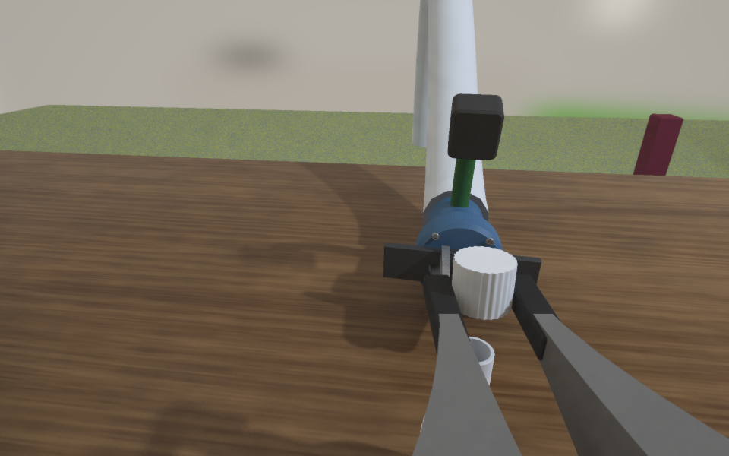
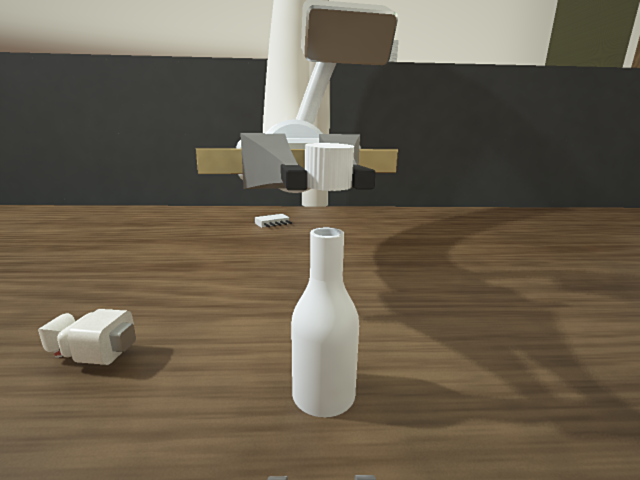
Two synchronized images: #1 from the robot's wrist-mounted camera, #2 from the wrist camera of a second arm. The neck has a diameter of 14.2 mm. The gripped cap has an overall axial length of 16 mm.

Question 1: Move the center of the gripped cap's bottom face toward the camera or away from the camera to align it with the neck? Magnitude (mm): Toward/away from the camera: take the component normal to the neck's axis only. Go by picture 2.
0 mm
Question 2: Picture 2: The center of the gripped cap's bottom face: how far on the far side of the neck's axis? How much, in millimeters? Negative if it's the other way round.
0
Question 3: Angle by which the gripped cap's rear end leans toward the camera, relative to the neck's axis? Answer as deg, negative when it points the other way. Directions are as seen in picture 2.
3.1
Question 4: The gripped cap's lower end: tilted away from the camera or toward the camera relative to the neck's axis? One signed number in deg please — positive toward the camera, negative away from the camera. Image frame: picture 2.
-3.1
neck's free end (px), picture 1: (473, 349)
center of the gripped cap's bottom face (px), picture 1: (480, 302)
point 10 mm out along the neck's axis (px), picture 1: (476, 326)
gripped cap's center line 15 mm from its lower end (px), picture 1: (484, 260)
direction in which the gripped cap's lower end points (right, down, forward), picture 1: [0.01, 0.93, 0.37]
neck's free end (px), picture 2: (327, 232)
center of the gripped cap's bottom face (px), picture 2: (327, 185)
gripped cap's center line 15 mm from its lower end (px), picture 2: (329, 147)
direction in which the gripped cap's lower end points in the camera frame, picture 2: [-0.04, 0.93, 0.36]
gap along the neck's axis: 20 mm
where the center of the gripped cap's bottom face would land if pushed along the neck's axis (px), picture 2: (326, 231)
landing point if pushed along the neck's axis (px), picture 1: (473, 350)
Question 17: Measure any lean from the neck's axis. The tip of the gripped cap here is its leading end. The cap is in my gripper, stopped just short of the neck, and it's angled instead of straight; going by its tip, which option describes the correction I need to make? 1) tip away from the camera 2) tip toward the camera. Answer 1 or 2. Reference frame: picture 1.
1
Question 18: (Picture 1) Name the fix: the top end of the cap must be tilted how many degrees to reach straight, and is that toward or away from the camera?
2.9 degrees toward the camera
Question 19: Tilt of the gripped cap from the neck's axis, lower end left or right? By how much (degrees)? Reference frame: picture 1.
right, 1.7°
